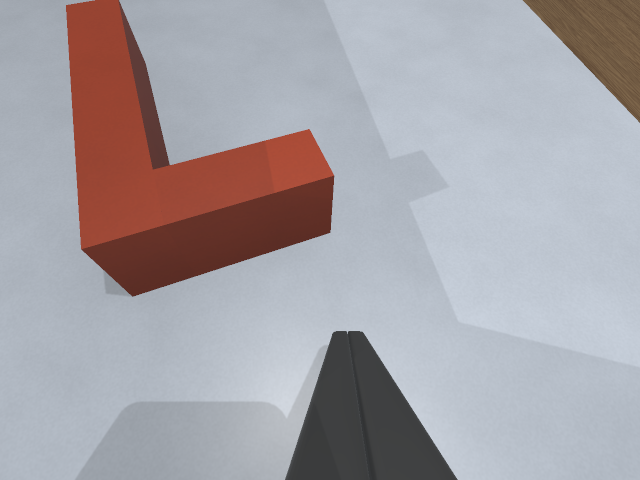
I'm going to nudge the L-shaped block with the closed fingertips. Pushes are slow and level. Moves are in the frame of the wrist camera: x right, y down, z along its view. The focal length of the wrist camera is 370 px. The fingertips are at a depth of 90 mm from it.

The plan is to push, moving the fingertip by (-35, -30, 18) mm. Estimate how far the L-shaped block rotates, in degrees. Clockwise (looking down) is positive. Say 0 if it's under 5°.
0
